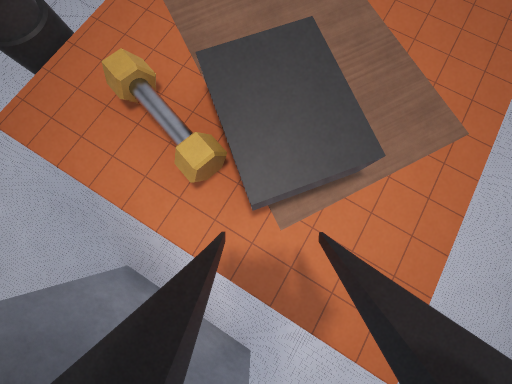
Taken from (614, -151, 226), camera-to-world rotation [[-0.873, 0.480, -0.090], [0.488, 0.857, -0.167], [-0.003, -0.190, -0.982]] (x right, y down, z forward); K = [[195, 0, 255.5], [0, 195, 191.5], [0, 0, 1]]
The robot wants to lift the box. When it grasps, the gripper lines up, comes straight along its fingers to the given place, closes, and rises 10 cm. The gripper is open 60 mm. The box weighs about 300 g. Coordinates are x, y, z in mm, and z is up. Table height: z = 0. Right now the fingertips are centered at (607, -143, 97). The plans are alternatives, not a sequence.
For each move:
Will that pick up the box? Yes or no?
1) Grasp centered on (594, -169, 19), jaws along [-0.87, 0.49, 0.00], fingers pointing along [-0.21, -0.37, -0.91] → No
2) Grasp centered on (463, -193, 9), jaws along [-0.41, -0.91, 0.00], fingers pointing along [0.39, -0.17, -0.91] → No
